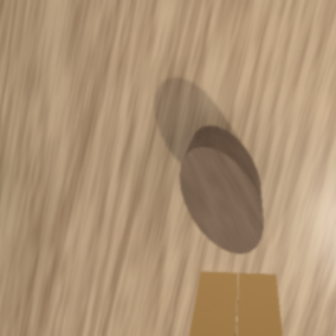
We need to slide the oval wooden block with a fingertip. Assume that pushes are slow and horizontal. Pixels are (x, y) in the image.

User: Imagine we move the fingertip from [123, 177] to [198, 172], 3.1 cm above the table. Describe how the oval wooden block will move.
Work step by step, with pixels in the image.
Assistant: In the image, it goes mostly right.
The center of mass is at [224, 185]. Projected to the push's height, it's at [223, 191].
The push's line passes above the center of mass.
Pushing right, above the center of mass, turns it clockwise.
Answer: It slides, and turns clockwise by about 15° (seen from above).
